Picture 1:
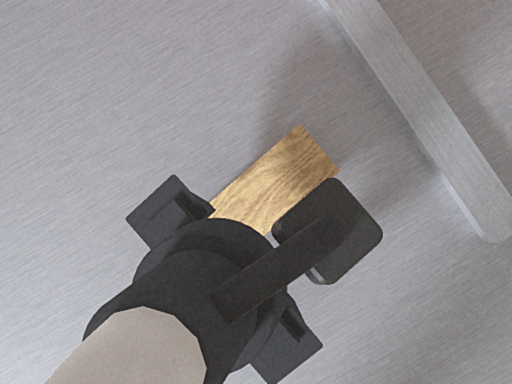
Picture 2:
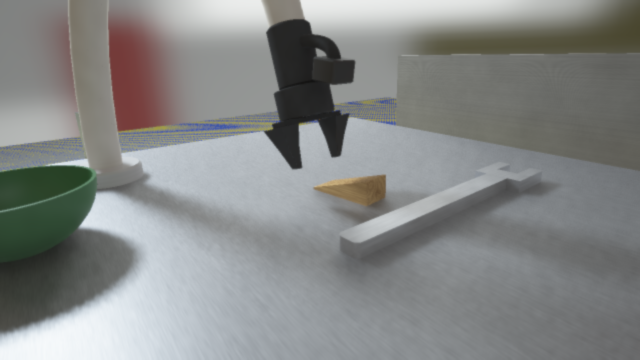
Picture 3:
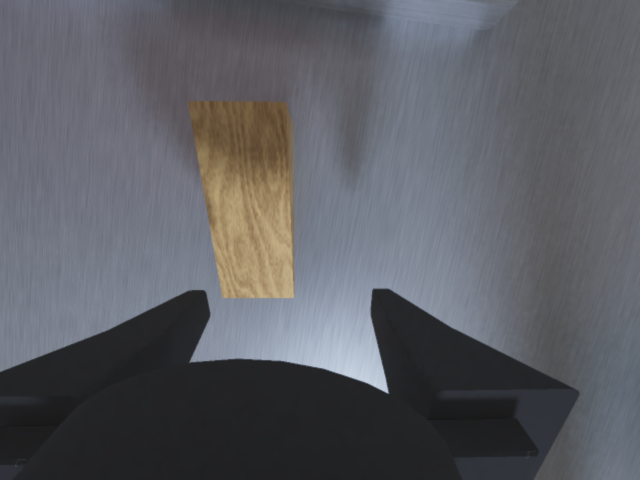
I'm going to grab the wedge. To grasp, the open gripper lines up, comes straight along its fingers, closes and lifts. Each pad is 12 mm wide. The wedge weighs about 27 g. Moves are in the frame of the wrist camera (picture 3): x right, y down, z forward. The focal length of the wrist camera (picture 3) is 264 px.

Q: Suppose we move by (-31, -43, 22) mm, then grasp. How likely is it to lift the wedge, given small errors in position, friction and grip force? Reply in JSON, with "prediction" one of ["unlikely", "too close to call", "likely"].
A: {"prediction": "too close to call"}

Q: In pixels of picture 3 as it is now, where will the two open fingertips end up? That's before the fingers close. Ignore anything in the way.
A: (159, 194) and (292, 193)
